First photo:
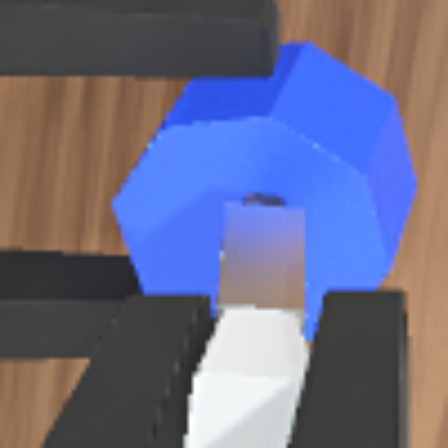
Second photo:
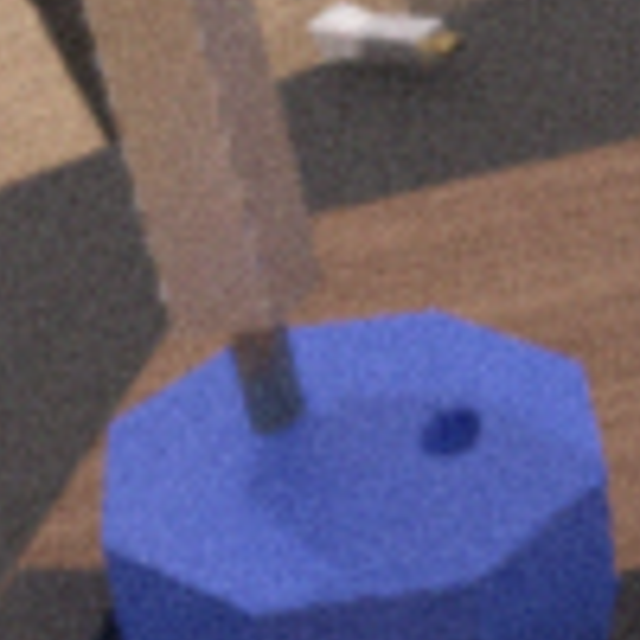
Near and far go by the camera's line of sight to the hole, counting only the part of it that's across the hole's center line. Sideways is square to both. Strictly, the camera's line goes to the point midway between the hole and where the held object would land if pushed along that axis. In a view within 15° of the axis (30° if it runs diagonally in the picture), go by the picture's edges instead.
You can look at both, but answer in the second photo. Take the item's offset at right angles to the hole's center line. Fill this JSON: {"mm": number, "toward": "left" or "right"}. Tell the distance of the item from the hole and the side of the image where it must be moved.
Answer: {"mm": 9, "toward": "right"}
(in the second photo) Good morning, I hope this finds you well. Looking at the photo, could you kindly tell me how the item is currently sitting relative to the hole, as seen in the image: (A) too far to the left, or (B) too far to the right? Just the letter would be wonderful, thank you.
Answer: A
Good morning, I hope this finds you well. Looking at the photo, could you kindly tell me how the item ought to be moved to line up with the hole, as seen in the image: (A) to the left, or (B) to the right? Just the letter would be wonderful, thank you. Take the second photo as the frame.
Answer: B
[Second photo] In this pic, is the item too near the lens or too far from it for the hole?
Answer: Too far
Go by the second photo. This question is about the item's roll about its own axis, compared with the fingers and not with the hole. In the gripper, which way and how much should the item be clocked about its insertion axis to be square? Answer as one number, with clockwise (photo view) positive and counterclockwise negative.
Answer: -11.6°
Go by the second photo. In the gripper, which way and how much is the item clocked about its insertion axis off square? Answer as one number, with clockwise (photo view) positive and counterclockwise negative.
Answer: 11.6°
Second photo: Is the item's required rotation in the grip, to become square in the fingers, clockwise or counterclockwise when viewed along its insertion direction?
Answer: Counterclockwise
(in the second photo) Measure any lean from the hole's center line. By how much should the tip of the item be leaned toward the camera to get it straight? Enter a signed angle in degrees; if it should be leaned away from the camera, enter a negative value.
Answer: -14.8°
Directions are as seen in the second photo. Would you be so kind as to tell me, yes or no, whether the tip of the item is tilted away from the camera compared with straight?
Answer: No
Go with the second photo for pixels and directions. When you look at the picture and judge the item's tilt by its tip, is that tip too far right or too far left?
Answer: The tip is too far right.
